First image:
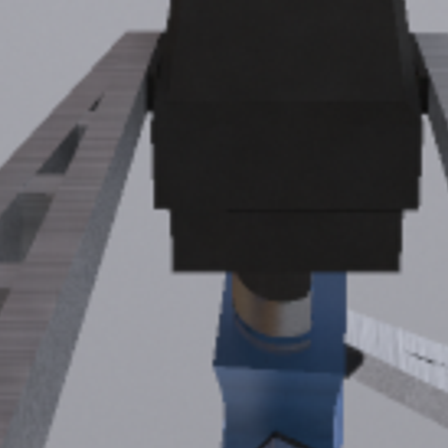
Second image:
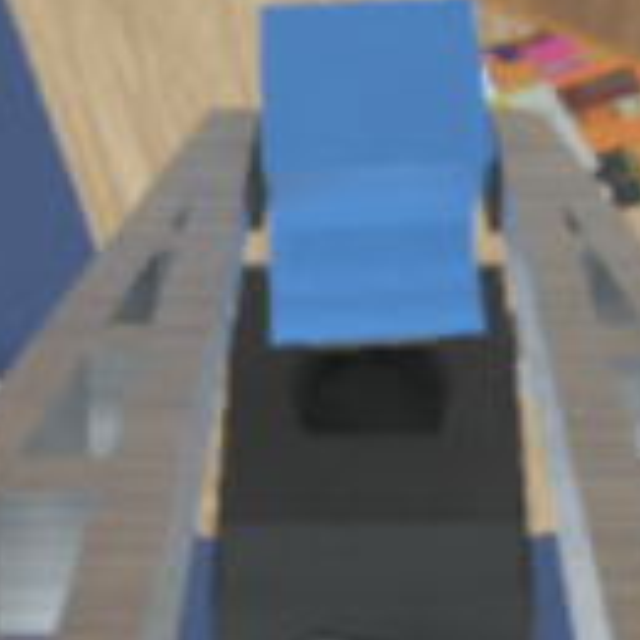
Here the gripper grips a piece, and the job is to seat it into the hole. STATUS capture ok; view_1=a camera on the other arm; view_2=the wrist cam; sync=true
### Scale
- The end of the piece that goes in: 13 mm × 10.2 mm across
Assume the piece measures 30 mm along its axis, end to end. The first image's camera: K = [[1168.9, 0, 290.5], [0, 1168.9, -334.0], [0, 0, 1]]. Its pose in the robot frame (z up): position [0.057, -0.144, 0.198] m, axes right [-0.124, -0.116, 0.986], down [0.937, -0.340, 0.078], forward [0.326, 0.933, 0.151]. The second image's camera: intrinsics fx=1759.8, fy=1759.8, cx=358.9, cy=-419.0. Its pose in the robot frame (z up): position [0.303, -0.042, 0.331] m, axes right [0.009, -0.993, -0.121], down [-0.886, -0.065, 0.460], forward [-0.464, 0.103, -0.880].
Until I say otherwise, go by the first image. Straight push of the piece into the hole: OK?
No. Twist the piece 4° clockwise, as seen from its rear end. Then slide it straight in.

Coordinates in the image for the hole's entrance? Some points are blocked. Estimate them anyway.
[286, 189]

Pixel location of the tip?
[283, 260]

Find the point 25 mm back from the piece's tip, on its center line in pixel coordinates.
[283, 403]

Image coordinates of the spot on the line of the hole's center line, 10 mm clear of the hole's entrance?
[286, 251]

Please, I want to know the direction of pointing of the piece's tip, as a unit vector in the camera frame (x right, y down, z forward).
[0.01, -0.94, -0.34]

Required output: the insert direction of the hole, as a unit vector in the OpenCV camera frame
[0.01, -0.94, -0.34]

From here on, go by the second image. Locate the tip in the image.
[371, 307]

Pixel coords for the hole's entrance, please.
[371, 385]

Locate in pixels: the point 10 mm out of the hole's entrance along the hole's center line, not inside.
[371, 321]

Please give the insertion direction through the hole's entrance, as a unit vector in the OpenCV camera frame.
[0.01, 0.82, 0.57]

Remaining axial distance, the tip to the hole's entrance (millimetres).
11.4 mm

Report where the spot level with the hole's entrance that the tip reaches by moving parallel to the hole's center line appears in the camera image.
[372, 382]

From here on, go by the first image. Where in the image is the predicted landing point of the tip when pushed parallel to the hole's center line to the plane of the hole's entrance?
[283, 189]
